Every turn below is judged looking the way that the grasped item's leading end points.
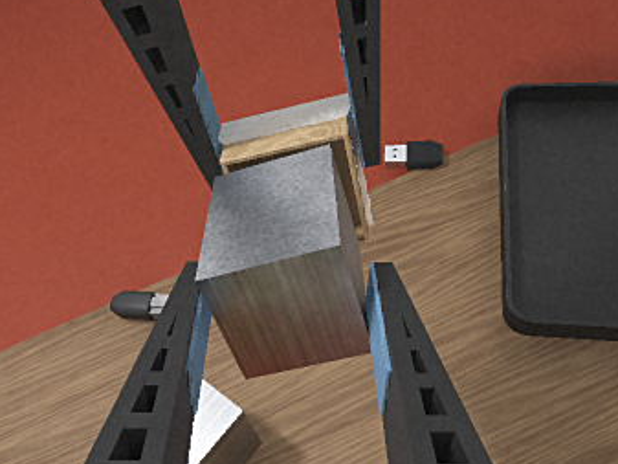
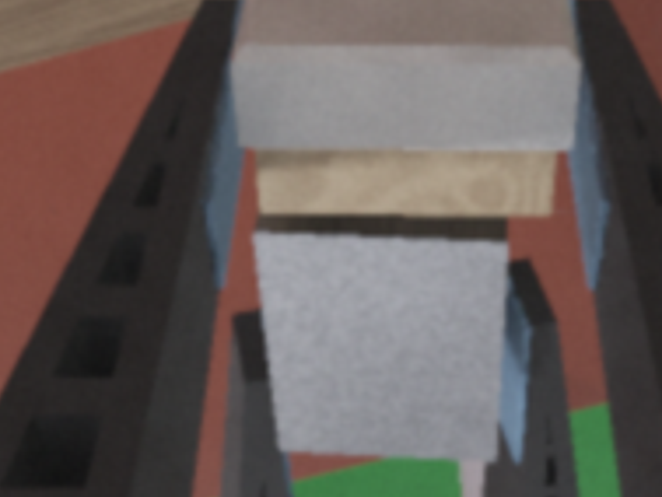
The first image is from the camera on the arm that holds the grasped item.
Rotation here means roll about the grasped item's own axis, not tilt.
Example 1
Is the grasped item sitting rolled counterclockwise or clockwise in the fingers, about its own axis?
Counterclockwise
